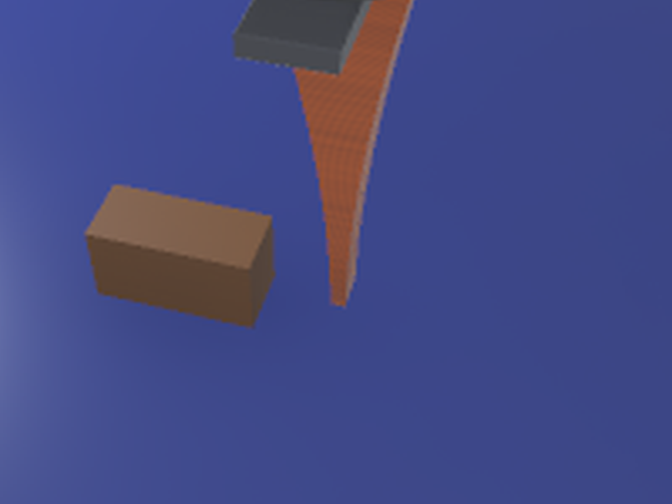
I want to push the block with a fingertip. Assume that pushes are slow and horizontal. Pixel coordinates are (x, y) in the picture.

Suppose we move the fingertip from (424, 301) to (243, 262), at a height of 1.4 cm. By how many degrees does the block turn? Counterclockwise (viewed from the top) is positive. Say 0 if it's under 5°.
0
